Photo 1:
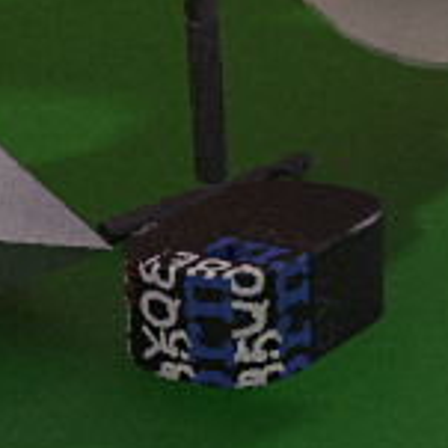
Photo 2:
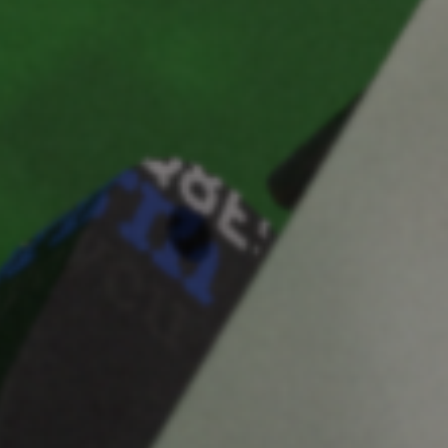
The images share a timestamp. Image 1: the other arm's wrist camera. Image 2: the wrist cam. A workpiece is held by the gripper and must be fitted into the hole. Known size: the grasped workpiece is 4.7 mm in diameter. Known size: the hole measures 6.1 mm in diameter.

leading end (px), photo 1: (211, 178)
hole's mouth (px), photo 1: (228, 253)
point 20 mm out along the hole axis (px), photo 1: (223, 121)
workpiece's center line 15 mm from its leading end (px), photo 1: (205, 82)
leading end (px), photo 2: (281, 193)
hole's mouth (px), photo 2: (189, 233)
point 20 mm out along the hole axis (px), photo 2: (325, 139)
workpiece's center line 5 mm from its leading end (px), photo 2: (314, 163)
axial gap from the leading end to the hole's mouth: 1.13 cm
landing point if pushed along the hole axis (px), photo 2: (206, 244)
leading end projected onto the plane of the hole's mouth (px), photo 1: (214, 251)
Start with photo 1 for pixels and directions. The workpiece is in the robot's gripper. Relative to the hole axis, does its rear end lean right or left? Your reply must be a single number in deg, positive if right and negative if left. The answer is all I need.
-1
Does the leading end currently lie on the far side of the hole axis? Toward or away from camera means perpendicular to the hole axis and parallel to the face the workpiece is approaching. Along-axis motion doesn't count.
yes
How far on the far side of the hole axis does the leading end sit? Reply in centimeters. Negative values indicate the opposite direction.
0.11
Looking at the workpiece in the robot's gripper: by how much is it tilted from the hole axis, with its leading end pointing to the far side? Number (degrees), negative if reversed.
8
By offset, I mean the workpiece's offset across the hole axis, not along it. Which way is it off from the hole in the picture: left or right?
Left
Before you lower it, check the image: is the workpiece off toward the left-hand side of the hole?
Yes
